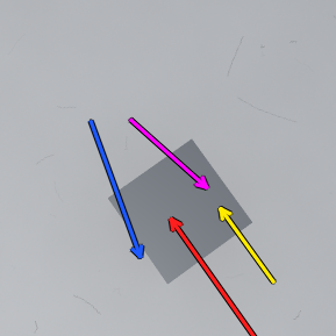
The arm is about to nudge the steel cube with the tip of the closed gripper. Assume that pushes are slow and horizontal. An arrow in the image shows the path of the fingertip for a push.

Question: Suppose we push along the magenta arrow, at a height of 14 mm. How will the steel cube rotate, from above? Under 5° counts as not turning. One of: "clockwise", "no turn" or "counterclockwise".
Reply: clockwise
